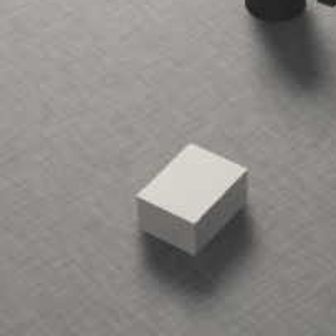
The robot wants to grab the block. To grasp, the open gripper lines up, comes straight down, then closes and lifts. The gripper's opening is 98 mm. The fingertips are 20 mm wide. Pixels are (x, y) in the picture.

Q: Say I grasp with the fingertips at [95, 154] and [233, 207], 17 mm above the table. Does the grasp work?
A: Yes
